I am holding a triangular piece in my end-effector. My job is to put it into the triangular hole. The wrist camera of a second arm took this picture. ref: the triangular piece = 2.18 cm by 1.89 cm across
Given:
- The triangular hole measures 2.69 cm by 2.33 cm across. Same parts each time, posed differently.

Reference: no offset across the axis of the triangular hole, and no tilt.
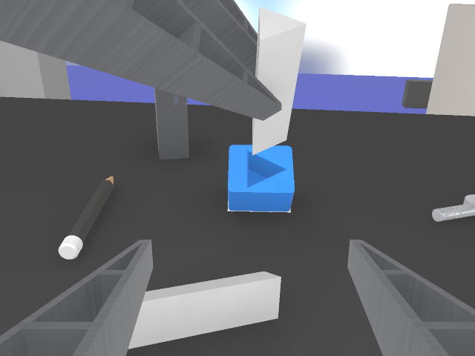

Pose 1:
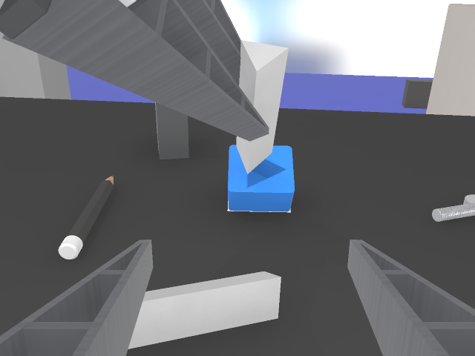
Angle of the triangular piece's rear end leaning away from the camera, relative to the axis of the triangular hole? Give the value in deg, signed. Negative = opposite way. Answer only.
+2
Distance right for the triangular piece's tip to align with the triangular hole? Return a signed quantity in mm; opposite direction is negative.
+6
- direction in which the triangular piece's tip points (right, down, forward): [-0.03, 0.57, 0.82]

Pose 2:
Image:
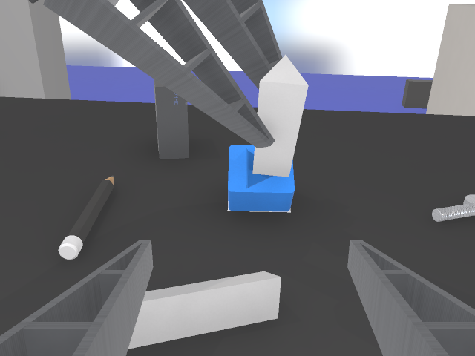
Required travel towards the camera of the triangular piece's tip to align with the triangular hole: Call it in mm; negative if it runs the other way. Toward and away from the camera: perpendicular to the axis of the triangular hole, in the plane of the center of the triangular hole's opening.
+1
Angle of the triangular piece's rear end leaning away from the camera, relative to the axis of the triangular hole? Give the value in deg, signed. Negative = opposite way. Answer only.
0
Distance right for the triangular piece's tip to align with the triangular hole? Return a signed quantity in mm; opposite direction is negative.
-6
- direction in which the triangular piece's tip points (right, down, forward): [-0.01, 0.54, 0.84]

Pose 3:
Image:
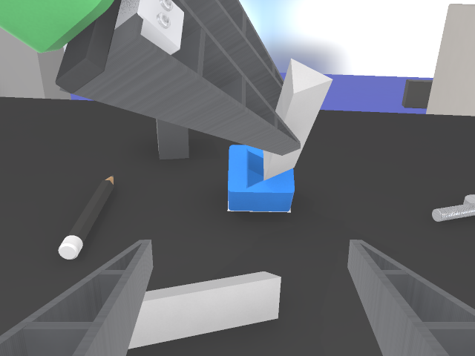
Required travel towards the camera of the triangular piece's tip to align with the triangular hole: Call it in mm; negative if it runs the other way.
+1
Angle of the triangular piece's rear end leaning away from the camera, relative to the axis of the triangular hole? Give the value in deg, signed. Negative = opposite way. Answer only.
-1
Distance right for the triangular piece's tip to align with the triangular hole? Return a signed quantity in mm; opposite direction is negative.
-8
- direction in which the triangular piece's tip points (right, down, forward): [-0.12, 0.51, 0.85]

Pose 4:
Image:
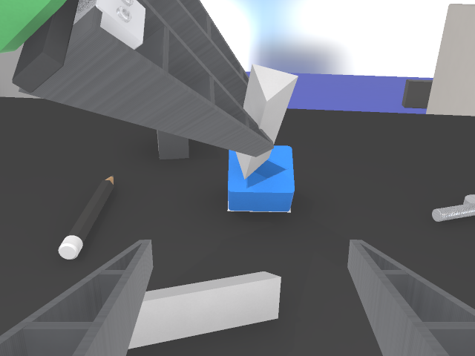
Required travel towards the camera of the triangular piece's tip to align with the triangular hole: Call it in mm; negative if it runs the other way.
+2
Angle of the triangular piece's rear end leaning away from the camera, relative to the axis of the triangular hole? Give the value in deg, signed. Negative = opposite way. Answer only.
-6
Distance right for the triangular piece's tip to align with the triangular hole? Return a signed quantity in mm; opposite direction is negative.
+7
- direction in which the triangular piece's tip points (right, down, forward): [-0.11, 0.45, 0.88]

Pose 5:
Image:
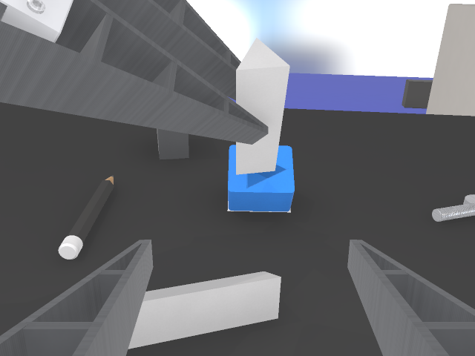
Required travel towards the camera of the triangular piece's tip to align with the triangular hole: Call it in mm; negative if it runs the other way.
-10
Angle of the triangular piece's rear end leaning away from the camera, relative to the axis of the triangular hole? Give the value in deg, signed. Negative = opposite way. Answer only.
0
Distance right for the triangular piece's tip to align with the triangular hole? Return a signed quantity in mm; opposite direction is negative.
+4
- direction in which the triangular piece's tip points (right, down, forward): [0.00, 0.55, 0.84]

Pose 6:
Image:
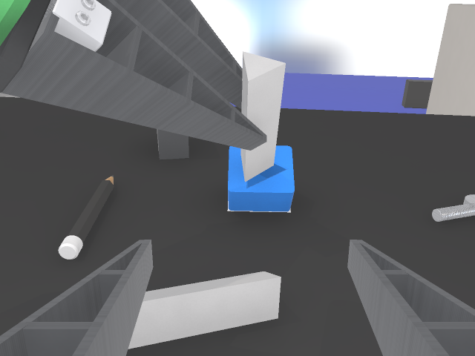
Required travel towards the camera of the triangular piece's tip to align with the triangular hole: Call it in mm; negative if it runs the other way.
-1
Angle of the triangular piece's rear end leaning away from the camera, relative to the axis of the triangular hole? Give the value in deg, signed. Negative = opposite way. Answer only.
+4
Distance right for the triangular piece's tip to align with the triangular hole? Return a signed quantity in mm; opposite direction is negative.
+5
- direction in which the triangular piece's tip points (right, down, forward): [-0.01, 0.60, 0.80]

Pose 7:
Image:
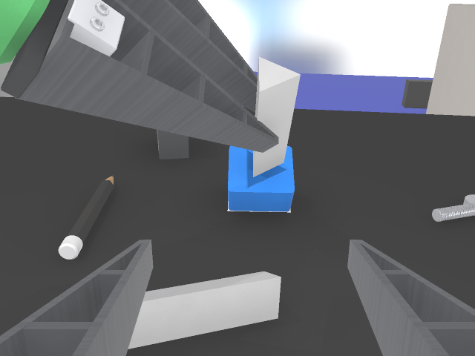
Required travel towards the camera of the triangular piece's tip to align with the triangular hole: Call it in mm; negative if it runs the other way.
+4
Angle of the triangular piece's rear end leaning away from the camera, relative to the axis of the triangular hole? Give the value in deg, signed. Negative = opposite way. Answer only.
-3
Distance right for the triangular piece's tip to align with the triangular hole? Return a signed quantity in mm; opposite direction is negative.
-1
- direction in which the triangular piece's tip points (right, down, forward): [-0.01, 0.50, 0.86]
